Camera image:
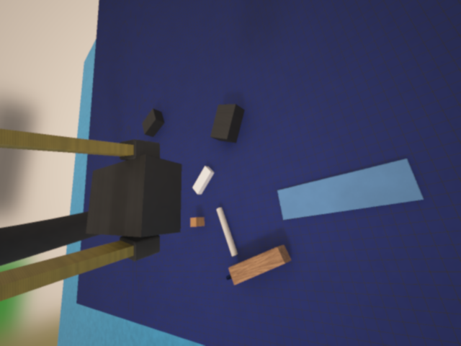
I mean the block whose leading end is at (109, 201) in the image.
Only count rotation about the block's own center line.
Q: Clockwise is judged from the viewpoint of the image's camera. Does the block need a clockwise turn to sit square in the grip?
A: No

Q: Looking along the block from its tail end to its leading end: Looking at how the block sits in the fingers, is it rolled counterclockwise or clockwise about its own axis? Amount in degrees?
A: 9 deg clockwise

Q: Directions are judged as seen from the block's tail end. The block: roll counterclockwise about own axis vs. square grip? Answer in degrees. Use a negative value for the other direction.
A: -9
